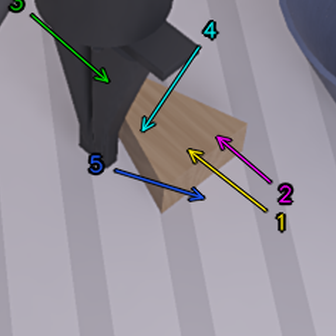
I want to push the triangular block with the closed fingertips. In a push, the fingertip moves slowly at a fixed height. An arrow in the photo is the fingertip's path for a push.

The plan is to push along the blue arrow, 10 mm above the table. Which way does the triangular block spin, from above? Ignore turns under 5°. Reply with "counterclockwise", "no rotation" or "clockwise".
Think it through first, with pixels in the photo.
The push goes from (115, 170) to (202, 197).
In the photo, it goes mostly right.
The center of mass is at (164, 133).
The push's line passes below the center of mass.
Pushing right, below the center of mass, turns it counterclockwise.
Answer: counterclockwise
